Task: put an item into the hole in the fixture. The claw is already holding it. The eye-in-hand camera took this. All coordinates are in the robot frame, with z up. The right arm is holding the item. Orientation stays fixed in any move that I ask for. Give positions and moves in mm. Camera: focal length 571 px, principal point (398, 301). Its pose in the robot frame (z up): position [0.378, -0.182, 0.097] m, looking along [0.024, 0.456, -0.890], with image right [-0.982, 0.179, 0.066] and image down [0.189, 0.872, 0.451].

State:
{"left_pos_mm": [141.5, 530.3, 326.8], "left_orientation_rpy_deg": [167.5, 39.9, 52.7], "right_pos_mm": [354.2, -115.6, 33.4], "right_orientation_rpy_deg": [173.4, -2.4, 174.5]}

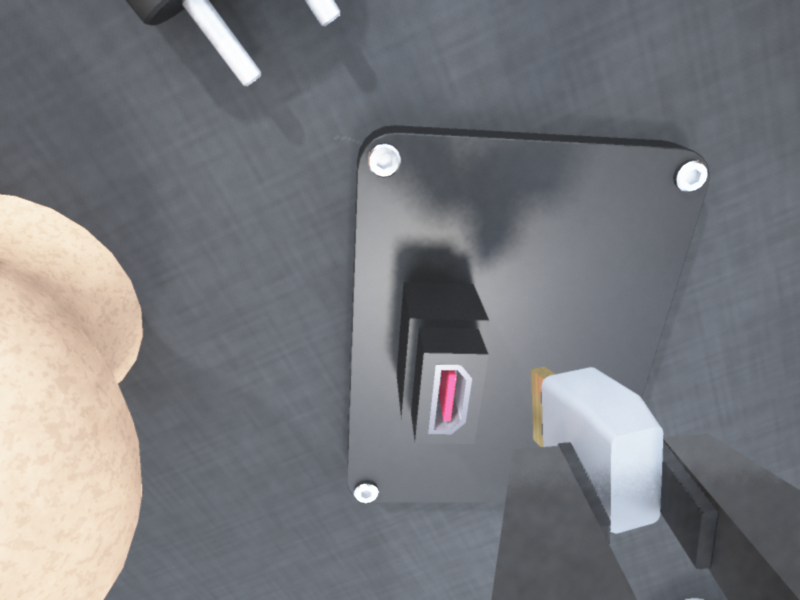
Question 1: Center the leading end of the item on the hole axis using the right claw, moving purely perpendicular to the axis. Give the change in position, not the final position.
[16.1, 3.3, 0.0]
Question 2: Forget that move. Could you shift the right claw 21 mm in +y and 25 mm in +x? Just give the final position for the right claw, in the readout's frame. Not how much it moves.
[379.2, -94.6, 33.4]
